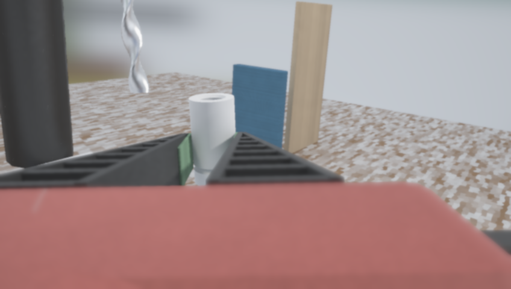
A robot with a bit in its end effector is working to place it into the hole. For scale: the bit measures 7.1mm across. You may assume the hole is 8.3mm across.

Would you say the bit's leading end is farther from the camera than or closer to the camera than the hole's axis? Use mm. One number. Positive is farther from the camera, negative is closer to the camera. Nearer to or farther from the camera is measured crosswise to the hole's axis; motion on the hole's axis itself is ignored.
16.3
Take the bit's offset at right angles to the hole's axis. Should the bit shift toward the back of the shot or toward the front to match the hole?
Toward the front
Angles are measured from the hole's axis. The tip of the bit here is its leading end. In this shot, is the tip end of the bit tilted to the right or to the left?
It's tilted to the right.
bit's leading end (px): [139, 92]
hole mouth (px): [211, 97]
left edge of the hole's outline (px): [199, 98]
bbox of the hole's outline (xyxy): [199, 95, 223, 99]
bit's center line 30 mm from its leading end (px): [127, 7]
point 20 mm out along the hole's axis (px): [208, 37]
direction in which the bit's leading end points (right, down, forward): [0.07, 0.96, 0.26]
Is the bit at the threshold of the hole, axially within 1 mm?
yes
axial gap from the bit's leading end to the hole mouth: 0.3 mm
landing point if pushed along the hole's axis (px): [139, 93]
